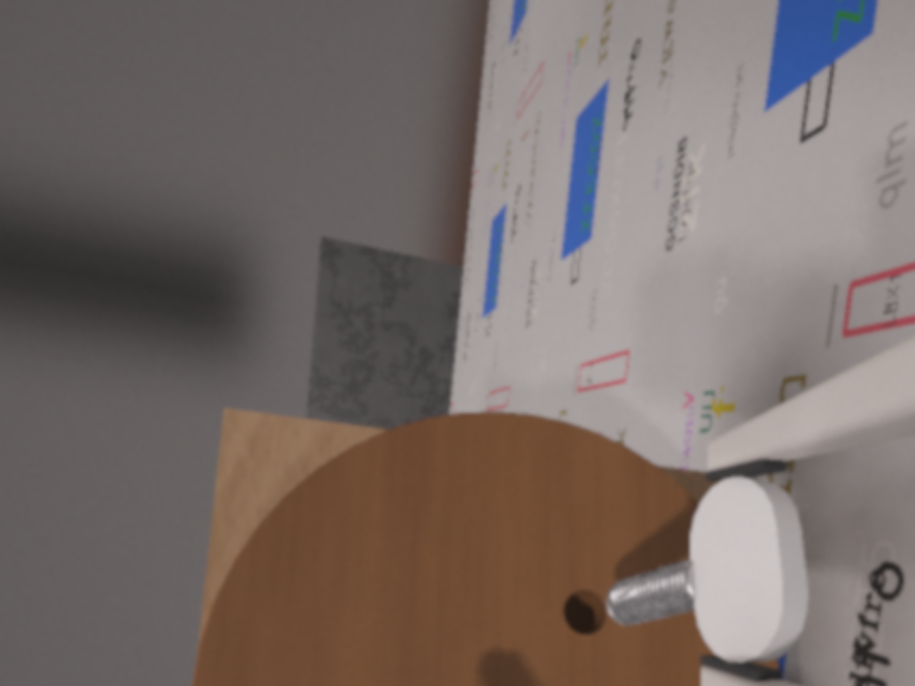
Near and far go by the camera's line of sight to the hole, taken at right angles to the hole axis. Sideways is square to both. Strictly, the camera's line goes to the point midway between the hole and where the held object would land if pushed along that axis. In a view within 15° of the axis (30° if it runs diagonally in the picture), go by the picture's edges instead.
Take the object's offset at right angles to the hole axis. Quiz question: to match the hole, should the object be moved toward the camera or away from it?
Toward it
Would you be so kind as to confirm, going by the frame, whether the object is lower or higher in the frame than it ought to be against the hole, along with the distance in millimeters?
Lower, 1.9 mm
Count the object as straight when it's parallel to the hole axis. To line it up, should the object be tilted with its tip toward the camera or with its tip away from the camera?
Tilt it 9° with its tip away from the camera.
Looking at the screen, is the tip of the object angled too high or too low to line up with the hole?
Too high
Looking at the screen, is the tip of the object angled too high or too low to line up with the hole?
Too high
